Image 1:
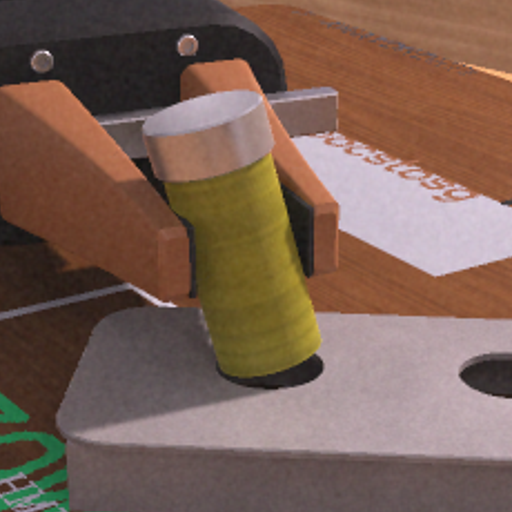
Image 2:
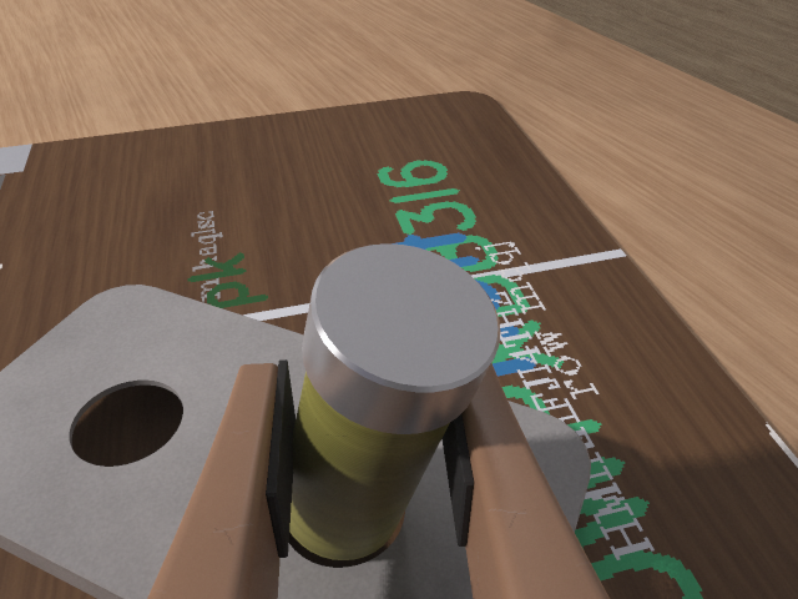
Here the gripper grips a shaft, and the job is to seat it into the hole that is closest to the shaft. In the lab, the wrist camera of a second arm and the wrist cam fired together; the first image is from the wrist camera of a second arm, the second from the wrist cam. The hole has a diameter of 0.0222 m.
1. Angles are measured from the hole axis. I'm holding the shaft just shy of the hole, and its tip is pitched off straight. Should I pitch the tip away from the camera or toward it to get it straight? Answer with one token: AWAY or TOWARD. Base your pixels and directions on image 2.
TOWARD

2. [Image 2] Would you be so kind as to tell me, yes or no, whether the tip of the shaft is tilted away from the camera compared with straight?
Yes

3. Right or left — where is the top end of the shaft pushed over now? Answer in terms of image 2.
It is pushed over to the right.

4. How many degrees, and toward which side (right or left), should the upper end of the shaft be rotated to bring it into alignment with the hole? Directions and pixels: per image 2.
12° to the left

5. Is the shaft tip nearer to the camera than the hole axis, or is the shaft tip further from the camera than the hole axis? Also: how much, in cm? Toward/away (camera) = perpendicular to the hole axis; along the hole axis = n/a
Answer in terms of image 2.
0.00 cm
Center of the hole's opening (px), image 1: (269, 365)
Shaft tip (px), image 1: (270, 352)
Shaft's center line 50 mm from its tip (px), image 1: (202, 117)
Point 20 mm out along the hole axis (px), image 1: (270, 274)
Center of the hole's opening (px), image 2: (343, 508)
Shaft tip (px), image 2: (341, 499)
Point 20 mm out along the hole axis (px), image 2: (334, 438)
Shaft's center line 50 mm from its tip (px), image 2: (406, 315)
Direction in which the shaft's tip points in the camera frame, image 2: [-0.22, 0.66, 0.71]
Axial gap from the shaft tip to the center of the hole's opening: 0.29 cm
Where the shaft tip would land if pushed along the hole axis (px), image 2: (342, 509)
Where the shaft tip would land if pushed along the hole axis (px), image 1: (270, 365)

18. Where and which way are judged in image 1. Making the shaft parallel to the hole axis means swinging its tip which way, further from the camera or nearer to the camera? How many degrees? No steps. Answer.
Further, 1°

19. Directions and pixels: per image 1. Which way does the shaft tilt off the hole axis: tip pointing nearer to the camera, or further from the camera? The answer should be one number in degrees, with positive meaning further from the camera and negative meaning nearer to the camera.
-1

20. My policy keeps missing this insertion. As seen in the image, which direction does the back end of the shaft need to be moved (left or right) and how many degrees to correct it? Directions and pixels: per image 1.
Right, 15 degrees

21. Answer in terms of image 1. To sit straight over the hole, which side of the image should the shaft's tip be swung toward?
Left
